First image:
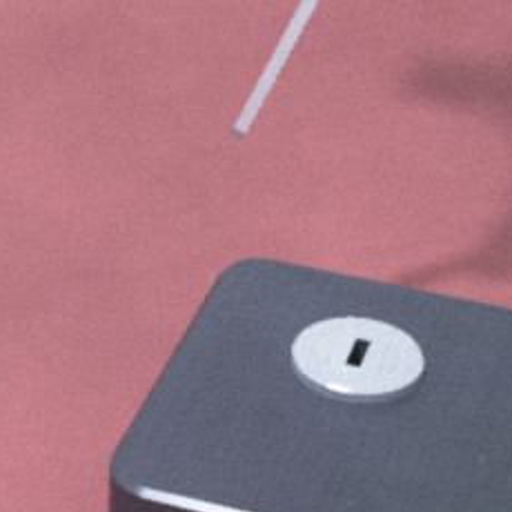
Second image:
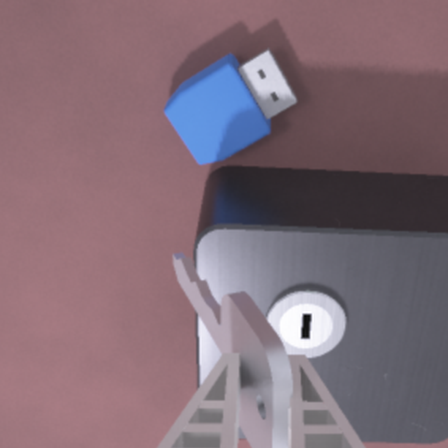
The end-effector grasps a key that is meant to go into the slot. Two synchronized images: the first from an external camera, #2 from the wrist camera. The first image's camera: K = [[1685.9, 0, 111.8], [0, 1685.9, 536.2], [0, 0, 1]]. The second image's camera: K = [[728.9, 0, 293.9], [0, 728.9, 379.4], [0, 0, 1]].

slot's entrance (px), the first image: [358, 352]
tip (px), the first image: [237, 135]
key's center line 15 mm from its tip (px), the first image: [277, 61]
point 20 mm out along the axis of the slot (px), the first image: [373, 242]
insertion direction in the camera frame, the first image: [-0.02, 0.75, 0.66]
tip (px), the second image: [177, 258]
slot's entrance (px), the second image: [306, 326]
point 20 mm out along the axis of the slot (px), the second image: [309, 374]
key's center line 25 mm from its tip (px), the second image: [215, 317]
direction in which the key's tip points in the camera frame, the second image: [-0.39, -0.56, 0.73]
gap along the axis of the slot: 18 mm
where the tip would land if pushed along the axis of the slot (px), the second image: [186, 219]
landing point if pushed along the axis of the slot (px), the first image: [230, 230]

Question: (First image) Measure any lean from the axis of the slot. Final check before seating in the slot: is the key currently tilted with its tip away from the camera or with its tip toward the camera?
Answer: It is tilted with its tip 3° away from the camera.

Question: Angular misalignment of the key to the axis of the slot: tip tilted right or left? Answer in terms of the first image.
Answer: left

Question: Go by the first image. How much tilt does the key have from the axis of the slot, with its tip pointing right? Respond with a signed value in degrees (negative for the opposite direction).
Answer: -22

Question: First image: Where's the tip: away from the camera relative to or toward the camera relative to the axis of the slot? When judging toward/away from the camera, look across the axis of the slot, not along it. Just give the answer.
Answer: away
